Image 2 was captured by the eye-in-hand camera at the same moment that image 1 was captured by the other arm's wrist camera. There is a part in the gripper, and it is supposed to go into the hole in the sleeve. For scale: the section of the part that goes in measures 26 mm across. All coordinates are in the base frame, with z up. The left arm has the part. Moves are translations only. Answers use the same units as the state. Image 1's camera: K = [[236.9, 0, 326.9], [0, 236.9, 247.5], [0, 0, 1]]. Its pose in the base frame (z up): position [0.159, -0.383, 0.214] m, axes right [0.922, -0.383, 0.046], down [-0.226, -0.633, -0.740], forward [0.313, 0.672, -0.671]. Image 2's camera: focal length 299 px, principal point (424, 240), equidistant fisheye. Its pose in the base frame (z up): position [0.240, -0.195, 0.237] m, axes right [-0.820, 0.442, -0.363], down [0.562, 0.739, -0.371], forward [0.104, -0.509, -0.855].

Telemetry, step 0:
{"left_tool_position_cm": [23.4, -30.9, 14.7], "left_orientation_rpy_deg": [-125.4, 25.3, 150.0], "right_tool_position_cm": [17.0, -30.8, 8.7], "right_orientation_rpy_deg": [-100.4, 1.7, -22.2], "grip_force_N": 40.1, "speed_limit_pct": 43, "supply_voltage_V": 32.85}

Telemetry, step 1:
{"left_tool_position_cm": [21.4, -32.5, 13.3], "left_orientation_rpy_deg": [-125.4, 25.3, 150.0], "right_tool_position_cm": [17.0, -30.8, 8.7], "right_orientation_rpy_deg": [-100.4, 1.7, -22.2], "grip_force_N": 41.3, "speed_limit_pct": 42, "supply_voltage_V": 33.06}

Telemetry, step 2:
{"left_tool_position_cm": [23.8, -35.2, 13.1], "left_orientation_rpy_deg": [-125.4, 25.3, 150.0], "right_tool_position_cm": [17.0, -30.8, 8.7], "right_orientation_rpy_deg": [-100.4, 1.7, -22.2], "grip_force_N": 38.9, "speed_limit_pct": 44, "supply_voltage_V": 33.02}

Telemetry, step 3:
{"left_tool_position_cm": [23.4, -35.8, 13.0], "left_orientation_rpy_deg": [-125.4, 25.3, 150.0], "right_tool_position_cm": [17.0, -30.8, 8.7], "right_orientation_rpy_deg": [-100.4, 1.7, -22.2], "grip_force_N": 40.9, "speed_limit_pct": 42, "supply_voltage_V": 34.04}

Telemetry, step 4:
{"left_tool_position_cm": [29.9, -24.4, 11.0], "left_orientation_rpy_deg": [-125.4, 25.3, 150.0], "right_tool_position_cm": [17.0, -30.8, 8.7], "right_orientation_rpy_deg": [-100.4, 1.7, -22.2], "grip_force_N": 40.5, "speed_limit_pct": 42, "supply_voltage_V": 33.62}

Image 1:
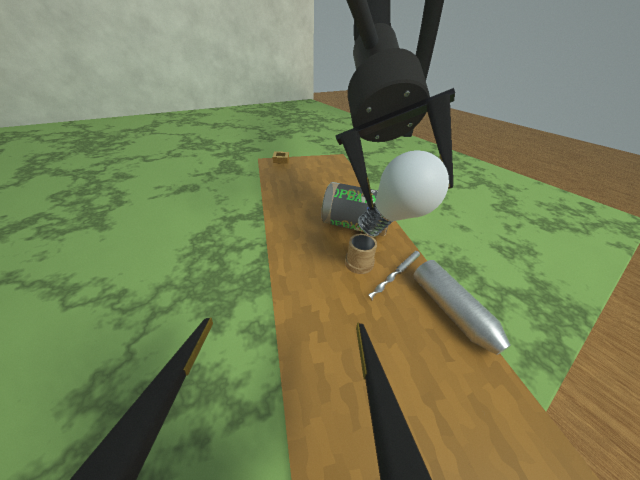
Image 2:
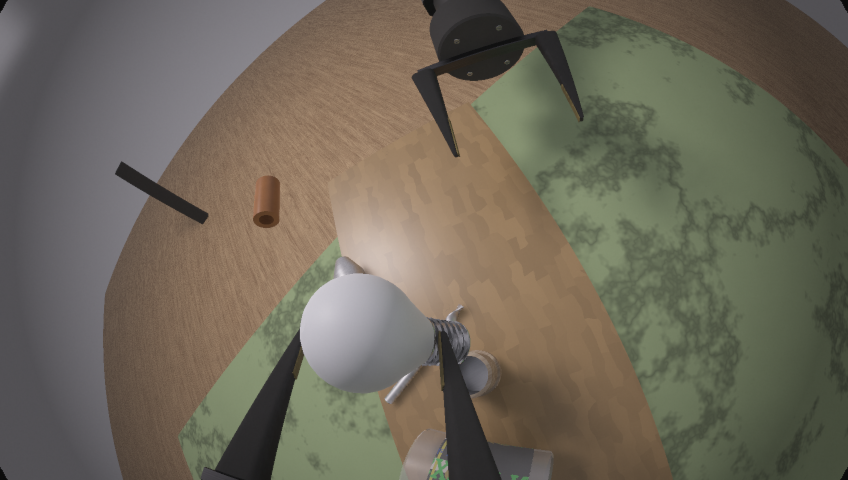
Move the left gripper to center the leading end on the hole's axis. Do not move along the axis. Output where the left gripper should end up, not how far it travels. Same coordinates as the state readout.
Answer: [31.0, -22.7, 11.0]
